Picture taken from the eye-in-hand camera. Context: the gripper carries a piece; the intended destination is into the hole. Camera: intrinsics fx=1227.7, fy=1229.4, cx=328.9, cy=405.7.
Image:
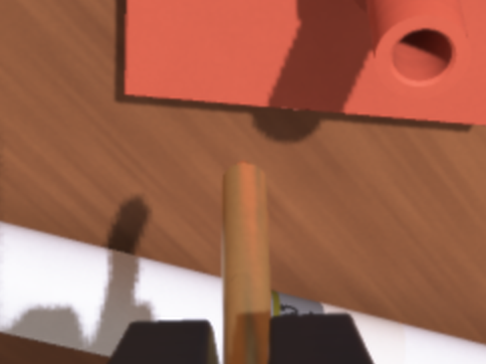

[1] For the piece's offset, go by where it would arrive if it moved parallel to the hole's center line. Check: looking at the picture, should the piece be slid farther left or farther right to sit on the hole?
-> Farther right
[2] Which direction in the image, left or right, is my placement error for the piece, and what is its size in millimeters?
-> Left, 19.8 mm
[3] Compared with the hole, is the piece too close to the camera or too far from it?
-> Too far
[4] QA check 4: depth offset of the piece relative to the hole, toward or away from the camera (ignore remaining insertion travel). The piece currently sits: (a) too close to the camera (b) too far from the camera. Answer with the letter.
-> b
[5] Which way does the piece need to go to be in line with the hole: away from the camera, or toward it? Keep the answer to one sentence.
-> It needs to go toward the camera.
